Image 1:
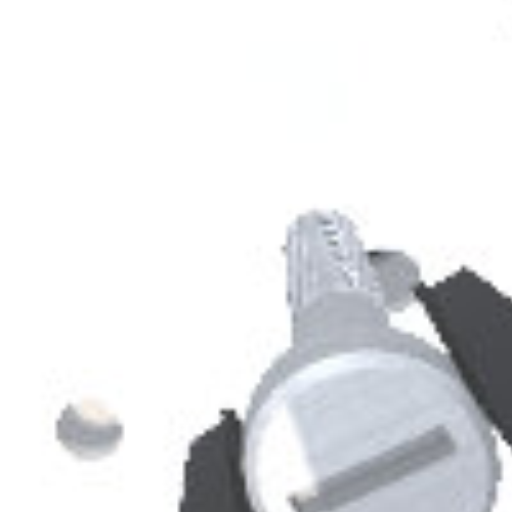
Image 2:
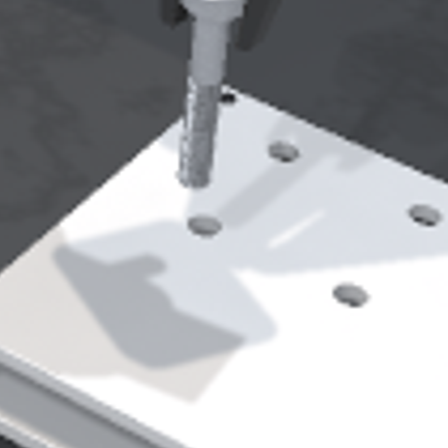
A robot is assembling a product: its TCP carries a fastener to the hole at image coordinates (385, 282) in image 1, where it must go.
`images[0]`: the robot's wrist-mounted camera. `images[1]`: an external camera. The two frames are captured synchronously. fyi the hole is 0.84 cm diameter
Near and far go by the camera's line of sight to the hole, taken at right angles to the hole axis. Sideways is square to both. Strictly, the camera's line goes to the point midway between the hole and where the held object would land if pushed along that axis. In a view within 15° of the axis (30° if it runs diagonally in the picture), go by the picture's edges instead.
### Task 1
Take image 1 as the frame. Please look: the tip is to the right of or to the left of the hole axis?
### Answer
left
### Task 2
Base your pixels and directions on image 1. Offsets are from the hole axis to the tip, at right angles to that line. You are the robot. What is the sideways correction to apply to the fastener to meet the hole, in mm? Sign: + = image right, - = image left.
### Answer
+5.1 mm
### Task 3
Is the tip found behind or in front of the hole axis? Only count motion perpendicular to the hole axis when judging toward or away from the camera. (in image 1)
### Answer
in front
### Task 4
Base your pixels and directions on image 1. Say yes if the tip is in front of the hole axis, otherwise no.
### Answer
yes
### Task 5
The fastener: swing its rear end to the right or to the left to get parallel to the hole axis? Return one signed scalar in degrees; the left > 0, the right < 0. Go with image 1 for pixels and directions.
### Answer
0
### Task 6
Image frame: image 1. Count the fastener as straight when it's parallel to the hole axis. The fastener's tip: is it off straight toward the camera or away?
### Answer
Away, by 2°.
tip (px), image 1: (322, 244)
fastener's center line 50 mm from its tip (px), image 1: (363, 436)
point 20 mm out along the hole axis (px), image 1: (408, 342)
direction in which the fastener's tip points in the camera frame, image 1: [0.18, -0.22, 0.96]
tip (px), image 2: (194, 179)
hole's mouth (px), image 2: (204, 225)
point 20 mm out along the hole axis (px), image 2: (214, 157)
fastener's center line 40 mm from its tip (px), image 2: (210, 37)
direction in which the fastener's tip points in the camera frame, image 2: [-0.07, 0.91, 0.42]
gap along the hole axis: 22.3 mm
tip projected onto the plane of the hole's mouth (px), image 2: (183, 257)
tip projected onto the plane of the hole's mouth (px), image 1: (308, 190)
